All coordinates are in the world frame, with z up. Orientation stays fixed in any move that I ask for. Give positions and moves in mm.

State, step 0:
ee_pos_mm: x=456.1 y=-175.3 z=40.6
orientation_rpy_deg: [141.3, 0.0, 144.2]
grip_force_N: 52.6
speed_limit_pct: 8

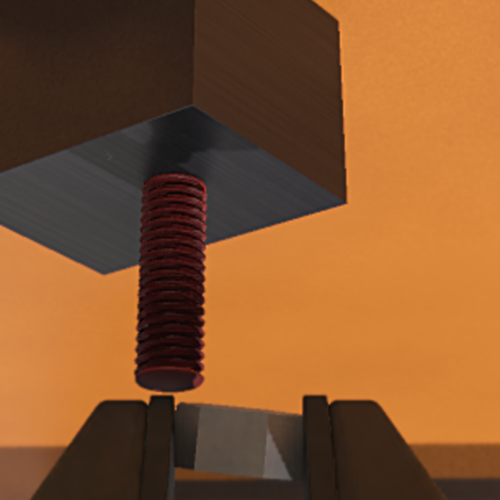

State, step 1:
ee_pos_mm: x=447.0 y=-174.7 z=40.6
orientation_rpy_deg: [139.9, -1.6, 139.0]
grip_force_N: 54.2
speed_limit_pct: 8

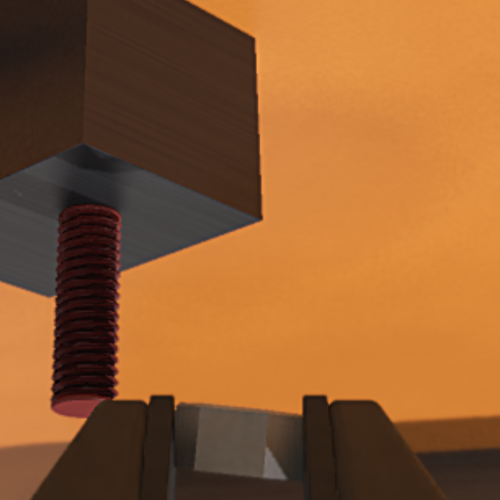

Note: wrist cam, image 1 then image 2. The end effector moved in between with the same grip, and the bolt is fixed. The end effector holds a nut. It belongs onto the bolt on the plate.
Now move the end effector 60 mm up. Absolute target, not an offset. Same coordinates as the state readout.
x=447.0 y=-174.7 z=100.6

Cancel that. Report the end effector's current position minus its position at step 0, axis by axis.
x=-9.1 y=0.6 z=0.0
